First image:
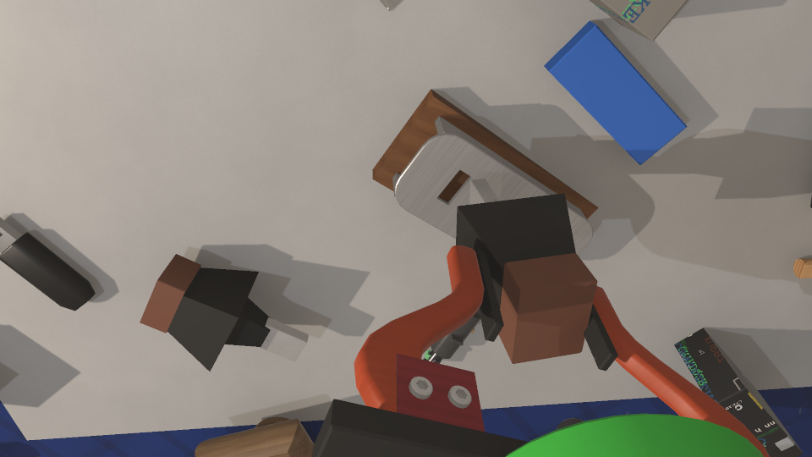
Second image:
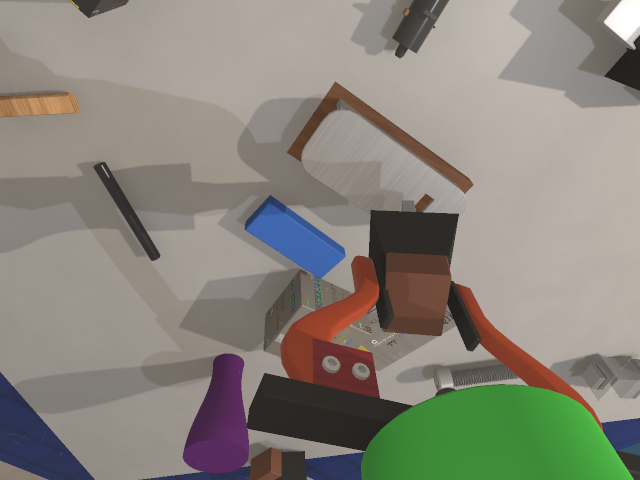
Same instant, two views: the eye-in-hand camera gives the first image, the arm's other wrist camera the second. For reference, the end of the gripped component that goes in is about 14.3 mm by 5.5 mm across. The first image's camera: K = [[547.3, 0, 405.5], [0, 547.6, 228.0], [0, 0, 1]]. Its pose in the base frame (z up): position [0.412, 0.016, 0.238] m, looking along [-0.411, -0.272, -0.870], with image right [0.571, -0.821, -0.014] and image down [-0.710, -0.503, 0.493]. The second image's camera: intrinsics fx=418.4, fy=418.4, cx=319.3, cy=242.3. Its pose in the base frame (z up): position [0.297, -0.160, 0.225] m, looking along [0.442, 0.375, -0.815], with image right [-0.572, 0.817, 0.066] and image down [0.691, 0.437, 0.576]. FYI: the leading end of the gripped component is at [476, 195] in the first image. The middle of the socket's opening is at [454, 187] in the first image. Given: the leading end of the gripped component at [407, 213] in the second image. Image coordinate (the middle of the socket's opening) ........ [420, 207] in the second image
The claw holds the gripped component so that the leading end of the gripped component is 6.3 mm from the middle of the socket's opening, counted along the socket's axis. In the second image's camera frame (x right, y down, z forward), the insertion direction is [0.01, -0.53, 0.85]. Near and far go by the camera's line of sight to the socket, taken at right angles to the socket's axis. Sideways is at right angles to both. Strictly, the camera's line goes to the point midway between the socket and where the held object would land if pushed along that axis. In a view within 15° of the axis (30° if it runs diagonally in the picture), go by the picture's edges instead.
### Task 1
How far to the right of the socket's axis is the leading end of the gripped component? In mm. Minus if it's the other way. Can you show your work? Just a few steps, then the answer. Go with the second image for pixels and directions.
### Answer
Tip at [407, 213], socket at [420, 207]
Gap along the axis ≈ 6.3 mm
Pushed straight in, it lands at [405, 207]
Its miss has a component of 14.0 px left
Scale that way ≈ 2.06 px/mm
Offset = 14.0 / 2.06 = 6.8 mm
Final answer: -6.8

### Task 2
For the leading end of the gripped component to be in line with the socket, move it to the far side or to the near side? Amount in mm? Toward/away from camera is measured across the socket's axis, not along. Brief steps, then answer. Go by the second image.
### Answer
The second image: tip at [407, 213], socket at [420, 207]
The first image: tip at [476, 195], socket at [454, 187]
Let g be the gap along the axis, d the offset away from the second image's camera, and s the offset to the right in the second image
s ≈ -6.8 mm
In the second image it looks 0.2 mm out along the axis: 0.5 g + 0.87 d + 0.03 s = 0.2
In the first image it looks 5.0 mm out along the axis: 0.5 g - 0.86 d + 0.12 s = 5.0
Solving: g = 6.3 mm, d = -3.1 mm
Final answer: 3.1 mm to the far side

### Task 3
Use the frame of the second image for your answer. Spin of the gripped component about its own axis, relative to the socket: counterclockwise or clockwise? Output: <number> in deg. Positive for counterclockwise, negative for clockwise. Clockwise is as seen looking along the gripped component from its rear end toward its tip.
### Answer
36

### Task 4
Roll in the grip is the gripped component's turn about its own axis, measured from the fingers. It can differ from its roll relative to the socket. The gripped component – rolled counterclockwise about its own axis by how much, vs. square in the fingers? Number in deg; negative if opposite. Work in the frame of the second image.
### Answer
22

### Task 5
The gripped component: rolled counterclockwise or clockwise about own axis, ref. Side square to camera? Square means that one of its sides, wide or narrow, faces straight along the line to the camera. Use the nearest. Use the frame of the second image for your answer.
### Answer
clockwise

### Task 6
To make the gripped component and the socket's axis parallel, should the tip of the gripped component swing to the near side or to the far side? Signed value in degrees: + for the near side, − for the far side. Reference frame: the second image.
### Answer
4
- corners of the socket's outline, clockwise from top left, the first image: [459, 169], [472, 177], [448, 205], [436, 198]
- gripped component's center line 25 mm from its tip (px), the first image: [498, 232]
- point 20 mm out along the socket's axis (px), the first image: [462, 215]
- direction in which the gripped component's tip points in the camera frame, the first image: [-0.19, -0.54, 0.82]
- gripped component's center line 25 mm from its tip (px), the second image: [409, 239]
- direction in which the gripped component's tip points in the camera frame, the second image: [0.14, -0.51, 0.85]
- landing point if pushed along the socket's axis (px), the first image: [473, 187]

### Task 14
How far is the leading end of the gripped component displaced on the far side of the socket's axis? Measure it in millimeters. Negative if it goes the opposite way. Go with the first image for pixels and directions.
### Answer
2.5
